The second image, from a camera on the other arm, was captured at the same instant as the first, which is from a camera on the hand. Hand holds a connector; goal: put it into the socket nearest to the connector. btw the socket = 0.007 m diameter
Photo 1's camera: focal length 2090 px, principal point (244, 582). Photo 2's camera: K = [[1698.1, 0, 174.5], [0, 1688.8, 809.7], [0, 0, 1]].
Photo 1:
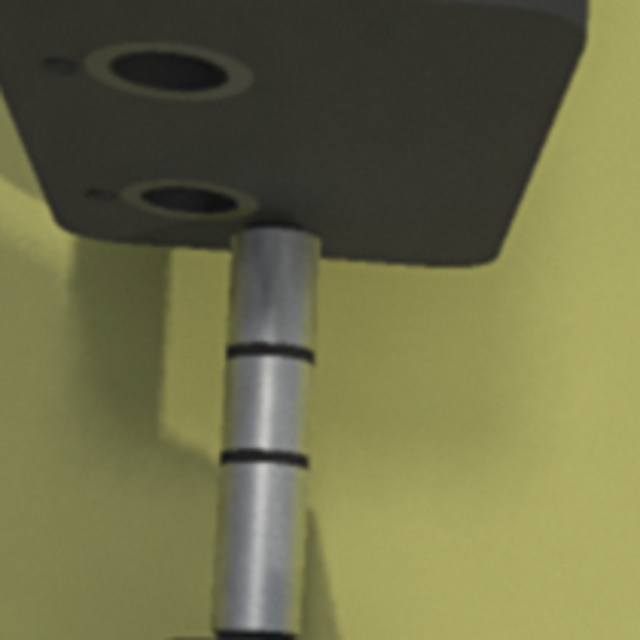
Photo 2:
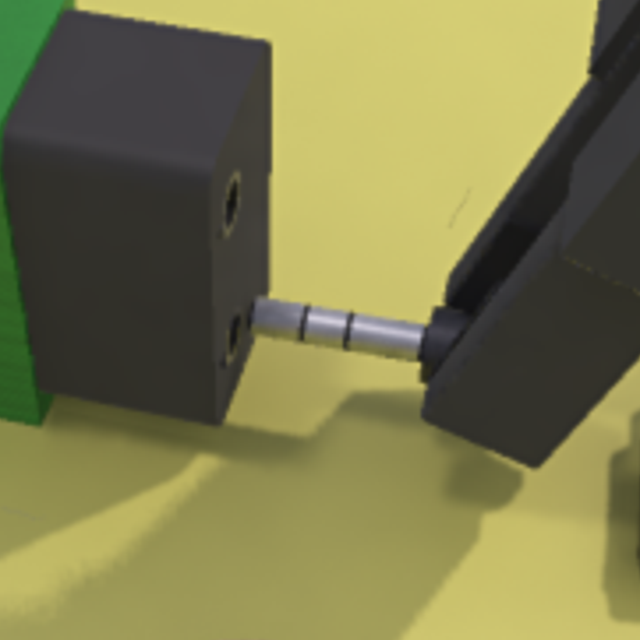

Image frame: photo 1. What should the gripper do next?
Move the connector 6.4 mm to the left and 1.0 mm toward the viewer. Then guide it straight in.
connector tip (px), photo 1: (277, 227)
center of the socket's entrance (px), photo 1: (189, 199)
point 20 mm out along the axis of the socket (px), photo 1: (165, 478)
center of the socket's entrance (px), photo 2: (233, 334)
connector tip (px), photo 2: (250, 314)
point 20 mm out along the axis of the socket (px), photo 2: (351, 357)
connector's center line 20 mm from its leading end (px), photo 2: (367, 334)
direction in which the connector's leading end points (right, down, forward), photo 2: [-0.96, -0.21, 0.17]
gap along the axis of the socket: 1.1 mm
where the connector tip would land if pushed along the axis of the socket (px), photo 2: (244, 313)
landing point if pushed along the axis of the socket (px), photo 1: (278, 211)
